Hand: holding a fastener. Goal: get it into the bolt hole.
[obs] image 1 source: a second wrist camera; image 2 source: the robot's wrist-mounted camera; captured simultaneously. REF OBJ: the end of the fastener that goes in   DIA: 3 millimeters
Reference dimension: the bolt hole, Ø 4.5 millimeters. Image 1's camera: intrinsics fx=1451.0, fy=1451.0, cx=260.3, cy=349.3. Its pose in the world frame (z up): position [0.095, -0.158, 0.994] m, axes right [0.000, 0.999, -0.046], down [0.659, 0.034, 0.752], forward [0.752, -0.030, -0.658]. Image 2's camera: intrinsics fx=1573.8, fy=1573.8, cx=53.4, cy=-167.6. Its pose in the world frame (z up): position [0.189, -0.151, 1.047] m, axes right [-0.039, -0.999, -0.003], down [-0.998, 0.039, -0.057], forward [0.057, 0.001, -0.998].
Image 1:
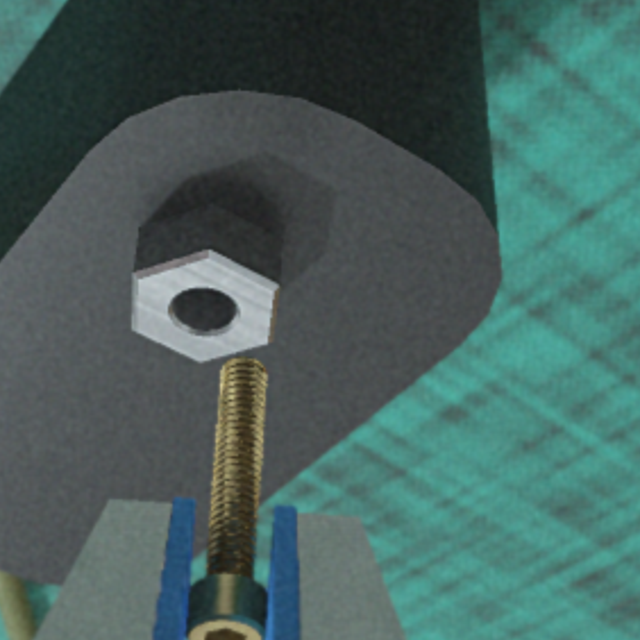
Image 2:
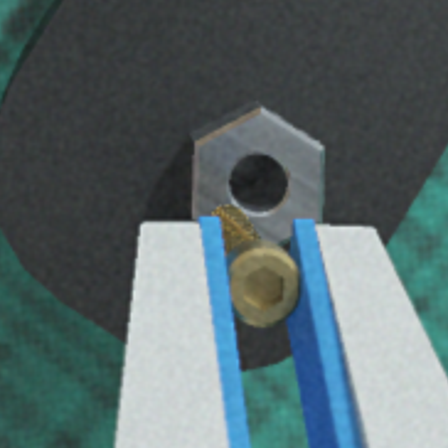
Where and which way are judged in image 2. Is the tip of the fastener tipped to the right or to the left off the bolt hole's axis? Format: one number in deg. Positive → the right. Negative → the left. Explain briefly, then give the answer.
Tip at [228, 224]
10 mm back along its center line: [244, 253]
If it were straight, that would be at [244, 253]
The difference has a component of 0.0 px to the right
At about 15.21 px/mm, that's 0.0 / 15.21 = 0.0 mm
Its back end leans asin(0.0 / 10) = 0° that way
Answer: 0
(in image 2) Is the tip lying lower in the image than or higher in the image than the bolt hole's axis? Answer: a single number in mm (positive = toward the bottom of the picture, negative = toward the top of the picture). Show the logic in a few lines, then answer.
Tip at [228, 224], bolt hole at [258, 183]
Gap along the axis ≈ 6.6 mm
Pushed straight in, it lands at [218, 208]
Its miss has a component of 24.5 px toward the bottom of the picture
Scale that way ≈ 13.26 px/mm
Offset = 24.5 / 13.26 = 1.8 mm
Answer: 1.8
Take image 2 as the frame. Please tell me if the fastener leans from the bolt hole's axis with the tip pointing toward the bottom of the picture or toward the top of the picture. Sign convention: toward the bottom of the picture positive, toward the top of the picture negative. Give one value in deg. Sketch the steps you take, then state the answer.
Tip at [228, 224]
10 mm back along its center line: [244, 253]
If it were straight, that would be at [244, 253]
The difference has a component of 0.0 px toward the bottom of the picture
At about 15.42 px/mm, that's 0.0 / 15.42 = 0.0 mm
Its back end leans asin(0.0 / 10) = 0° that way
Answer: 0
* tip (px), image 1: [244, 370]
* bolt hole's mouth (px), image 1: [204, 312]
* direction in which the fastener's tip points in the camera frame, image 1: [0.05, -0.75, 0.66]
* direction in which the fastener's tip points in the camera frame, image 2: [0.00, 0.06, 1.00]
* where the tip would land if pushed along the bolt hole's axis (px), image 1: [249, 296]
